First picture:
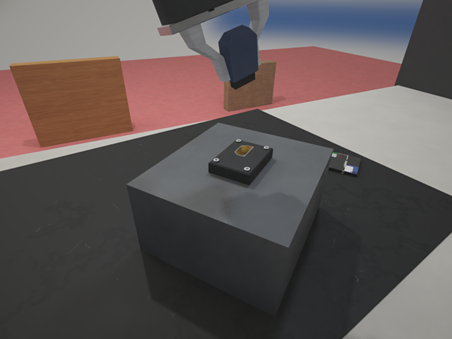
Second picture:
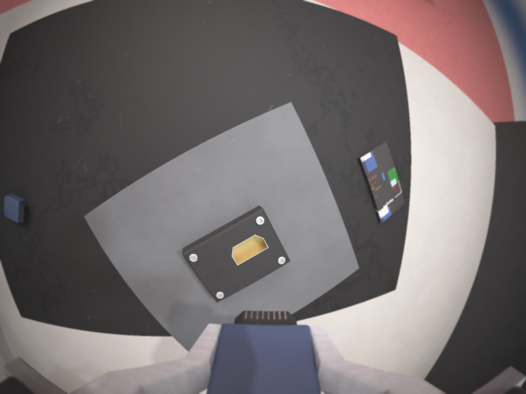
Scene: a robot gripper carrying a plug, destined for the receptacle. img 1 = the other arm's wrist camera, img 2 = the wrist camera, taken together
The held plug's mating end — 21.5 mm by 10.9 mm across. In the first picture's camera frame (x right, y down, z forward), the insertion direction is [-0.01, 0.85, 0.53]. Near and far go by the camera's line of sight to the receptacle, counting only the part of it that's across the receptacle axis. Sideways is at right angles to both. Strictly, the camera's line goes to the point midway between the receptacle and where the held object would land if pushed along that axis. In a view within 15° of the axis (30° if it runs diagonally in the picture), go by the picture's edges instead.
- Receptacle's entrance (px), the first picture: (243, 150)
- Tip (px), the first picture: (241, 82)
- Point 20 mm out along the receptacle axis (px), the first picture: (244, 132)
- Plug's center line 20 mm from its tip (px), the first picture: (239, 60)
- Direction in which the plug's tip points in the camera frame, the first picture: [0.13, 0.66, 0.74]
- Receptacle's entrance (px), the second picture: (248, 248)
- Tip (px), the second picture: (265, 321)
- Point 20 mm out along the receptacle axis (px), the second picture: (255, 261)
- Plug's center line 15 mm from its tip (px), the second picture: (264, 355)
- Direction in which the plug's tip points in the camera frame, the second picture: [0.02, -0.28, 0.96]
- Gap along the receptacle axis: 68.9 mm
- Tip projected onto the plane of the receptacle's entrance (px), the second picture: (236, 252)
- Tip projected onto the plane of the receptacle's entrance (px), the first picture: (238, 153)

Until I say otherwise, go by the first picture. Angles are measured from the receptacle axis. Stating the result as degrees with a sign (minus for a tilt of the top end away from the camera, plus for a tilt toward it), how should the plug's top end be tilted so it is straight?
-17°

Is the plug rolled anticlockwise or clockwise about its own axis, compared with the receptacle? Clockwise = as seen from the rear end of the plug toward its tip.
Clockwise

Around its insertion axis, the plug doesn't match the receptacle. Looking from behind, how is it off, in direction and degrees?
Clockwise by 27°

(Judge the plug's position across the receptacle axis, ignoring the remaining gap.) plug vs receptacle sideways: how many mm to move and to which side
4.8 mm, right

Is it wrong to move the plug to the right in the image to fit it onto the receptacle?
No

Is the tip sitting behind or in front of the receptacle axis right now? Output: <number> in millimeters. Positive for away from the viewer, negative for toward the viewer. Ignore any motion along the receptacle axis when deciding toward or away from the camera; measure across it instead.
-6.3

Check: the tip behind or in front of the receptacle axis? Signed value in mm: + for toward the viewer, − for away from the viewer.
6.3

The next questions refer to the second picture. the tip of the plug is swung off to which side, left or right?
right
